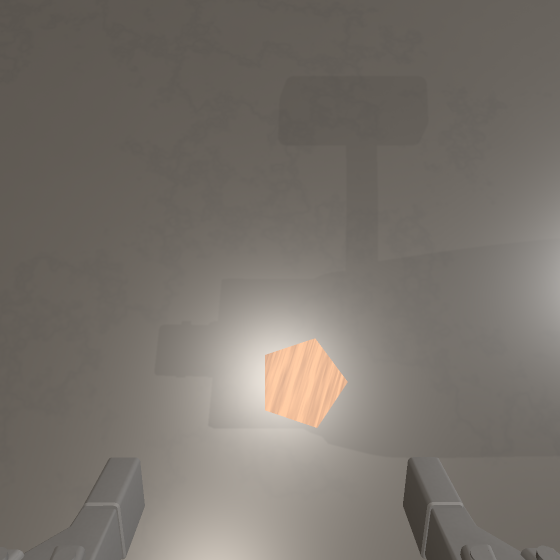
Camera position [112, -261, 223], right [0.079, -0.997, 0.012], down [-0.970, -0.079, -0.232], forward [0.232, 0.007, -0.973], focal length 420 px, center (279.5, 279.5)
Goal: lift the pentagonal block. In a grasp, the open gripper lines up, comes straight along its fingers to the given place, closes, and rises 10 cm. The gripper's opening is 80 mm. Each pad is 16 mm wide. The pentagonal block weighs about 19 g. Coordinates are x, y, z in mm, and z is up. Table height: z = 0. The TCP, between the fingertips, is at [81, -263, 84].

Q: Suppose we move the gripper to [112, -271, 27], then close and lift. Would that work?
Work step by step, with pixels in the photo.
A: Open fingertips: [209, 381] and [385, 381]
Their height above the table: 27 mm
Way in: clear.
The fingers overlap it by 12 mm from their tips.
Width at the pads: 36 mm
Once gripped, the pads press on it head-on.
Weight: about 19 g
Center of mass: [299, 381]
The pads can hold that.
Answer: Yes.
